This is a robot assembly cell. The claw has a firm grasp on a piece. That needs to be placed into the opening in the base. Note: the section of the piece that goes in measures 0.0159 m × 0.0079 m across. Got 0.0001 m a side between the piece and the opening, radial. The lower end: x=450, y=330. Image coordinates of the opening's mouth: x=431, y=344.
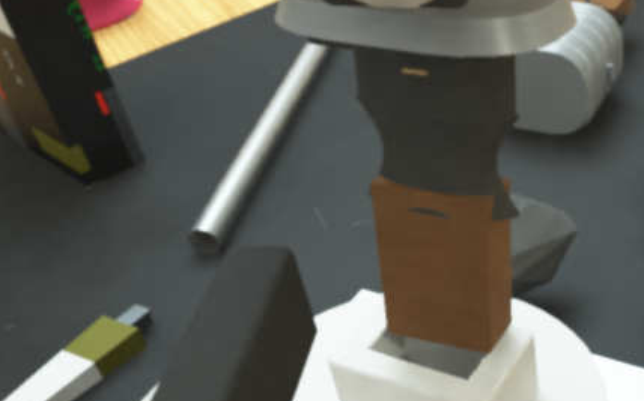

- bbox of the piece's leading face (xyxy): [390, 307, 509, 354]
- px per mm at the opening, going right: 7.1

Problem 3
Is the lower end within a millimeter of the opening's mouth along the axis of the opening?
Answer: yes
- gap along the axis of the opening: 0.8 mm
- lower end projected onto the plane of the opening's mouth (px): x=451, y=334

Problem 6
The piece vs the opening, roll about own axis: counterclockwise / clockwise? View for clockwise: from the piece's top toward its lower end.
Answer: counterclockwise

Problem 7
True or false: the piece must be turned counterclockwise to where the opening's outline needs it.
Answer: False

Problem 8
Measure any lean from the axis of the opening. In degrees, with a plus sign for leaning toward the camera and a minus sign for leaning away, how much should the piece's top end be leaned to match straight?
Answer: +8°

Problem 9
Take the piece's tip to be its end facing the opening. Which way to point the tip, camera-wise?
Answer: Away from the camera.

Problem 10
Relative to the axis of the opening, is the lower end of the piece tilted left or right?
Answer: left

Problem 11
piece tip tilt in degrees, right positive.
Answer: -5

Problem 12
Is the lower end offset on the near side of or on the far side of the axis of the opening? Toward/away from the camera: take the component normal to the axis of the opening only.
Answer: far side

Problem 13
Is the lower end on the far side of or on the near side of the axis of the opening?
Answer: far side
